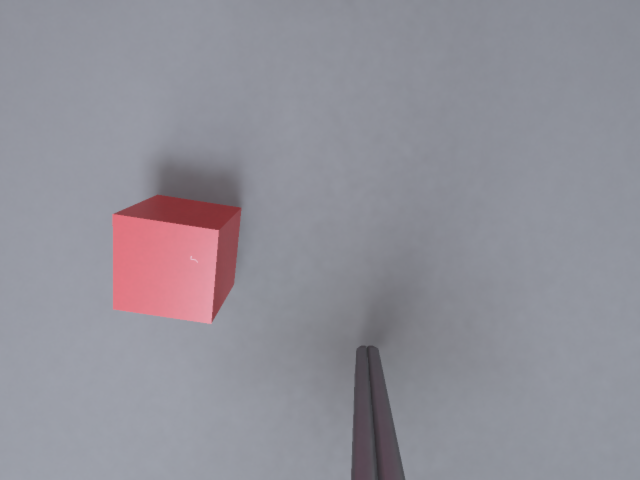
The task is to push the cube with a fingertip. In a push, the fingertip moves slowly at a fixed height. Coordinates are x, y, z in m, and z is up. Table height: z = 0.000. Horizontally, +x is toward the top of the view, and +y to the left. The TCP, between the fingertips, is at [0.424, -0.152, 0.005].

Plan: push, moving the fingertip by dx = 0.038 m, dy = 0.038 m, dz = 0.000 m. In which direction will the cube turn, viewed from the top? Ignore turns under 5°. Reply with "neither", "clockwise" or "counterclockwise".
counterclockwise

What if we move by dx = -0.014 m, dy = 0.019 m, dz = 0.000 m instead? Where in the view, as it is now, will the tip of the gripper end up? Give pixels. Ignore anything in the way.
[300, 396]

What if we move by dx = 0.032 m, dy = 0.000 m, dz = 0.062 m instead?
[427, 424]
